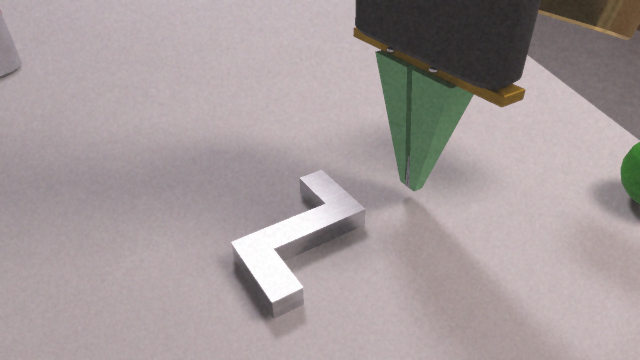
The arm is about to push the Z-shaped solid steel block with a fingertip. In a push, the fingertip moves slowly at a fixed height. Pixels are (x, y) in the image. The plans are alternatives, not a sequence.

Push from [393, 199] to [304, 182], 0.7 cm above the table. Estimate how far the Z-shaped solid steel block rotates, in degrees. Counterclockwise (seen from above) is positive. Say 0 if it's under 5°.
18

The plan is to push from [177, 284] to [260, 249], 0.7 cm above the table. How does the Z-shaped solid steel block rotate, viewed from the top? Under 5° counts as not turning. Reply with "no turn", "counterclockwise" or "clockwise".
no turn

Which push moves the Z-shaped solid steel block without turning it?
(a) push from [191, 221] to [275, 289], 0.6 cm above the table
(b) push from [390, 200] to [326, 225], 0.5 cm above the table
(b)

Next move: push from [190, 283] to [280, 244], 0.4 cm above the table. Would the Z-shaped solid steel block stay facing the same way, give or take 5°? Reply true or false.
true

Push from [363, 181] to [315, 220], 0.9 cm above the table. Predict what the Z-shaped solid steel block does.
It slides along with almost no turn.

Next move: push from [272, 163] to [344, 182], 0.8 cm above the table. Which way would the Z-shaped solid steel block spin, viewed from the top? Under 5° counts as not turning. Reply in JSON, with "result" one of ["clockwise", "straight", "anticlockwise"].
{"result": "clockwise"}
